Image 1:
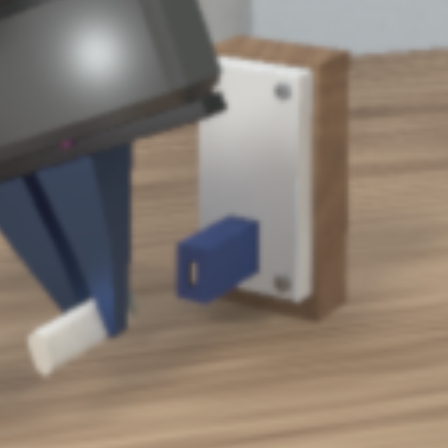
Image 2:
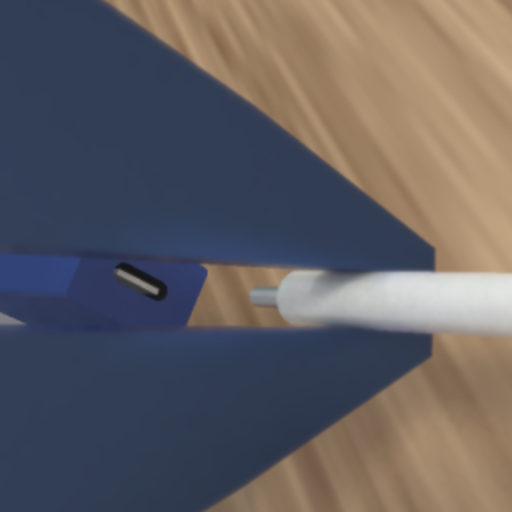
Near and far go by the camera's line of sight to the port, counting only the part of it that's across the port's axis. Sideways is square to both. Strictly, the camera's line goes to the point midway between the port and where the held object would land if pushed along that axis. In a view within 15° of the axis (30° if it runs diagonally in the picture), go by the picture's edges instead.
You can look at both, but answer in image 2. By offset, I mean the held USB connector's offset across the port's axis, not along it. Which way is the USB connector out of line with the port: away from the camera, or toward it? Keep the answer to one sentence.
It is out of line toward the camera.
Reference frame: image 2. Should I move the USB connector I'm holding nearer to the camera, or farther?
I should move it farther.
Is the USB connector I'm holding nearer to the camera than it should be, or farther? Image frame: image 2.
It's nearer than it should be.
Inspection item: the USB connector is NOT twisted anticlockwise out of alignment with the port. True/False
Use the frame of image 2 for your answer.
False
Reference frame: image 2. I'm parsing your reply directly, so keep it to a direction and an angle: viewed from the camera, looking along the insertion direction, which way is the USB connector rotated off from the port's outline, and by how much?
counterclockwise 23°
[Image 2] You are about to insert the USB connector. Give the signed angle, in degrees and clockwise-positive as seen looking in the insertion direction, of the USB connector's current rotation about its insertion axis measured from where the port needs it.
-23°
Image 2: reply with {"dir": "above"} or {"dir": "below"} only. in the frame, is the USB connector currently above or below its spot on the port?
{"dir": "below"}
